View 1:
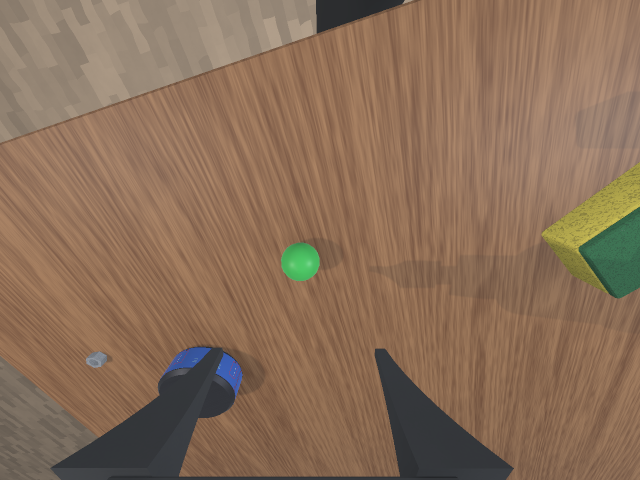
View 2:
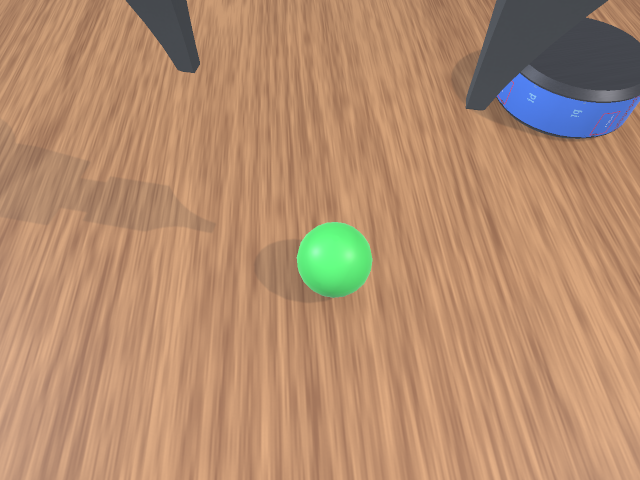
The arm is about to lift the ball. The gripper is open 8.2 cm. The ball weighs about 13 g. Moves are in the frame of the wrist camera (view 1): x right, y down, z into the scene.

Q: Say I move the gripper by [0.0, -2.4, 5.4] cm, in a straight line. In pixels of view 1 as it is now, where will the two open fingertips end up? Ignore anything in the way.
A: [252, 286] and [357, 286]

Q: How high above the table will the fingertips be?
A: 4.7 cm

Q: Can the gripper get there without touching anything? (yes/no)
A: yes

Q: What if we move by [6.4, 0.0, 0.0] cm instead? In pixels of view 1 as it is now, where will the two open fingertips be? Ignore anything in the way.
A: [342, 350] and [493, 351]

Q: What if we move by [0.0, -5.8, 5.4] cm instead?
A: [253, 242] and [357, 243]
